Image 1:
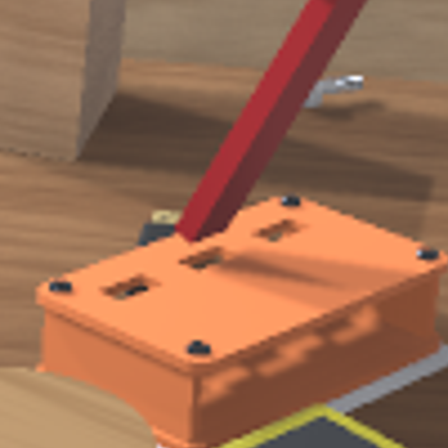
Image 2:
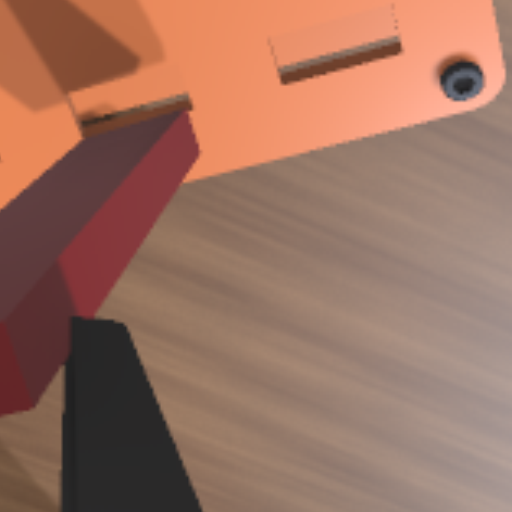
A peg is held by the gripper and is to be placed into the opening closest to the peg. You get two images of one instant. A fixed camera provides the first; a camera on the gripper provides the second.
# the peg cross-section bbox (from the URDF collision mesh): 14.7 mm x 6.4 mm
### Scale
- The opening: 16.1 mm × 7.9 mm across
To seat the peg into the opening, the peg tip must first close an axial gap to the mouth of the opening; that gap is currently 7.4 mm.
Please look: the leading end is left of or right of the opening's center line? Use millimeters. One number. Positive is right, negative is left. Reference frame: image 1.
-2.5

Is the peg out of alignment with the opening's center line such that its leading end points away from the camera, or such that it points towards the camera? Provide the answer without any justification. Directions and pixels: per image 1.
Away

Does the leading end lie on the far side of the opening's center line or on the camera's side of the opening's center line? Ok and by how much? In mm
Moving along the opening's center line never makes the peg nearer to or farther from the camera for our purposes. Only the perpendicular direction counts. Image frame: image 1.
Far side, 1.0 mm

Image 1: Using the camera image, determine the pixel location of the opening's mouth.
[208, 258]

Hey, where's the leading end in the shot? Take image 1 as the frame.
[200, 229]

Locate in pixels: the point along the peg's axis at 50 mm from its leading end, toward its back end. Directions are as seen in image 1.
[285, 87]

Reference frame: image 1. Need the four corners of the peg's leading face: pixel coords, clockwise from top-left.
[173, 228], [210, 213], [226, 230], [189, 245]

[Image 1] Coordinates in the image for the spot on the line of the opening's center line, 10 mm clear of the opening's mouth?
[210, 221]

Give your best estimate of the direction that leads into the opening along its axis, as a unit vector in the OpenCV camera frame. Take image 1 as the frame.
[-0.02, 0.93, 0.38]

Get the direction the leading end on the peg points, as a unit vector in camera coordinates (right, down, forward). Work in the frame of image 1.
[-0.34, 0.69, 0.63]

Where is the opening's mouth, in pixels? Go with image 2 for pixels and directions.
[129, 102]

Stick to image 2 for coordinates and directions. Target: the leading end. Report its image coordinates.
[141, 146]

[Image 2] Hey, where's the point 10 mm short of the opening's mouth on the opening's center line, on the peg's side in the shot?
[129, 144]

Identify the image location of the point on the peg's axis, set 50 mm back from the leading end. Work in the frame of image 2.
[64, 230]

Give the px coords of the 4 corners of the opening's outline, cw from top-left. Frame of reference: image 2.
[64, 94], [177, 63], [194, 109], [82, 139]

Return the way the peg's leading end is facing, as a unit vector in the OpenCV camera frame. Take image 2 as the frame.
[0.25, -0.23, 0.94]

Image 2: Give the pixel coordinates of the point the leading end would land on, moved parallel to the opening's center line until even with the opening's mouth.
[140, 114]

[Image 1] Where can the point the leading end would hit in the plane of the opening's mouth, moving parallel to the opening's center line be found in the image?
[198, 255]
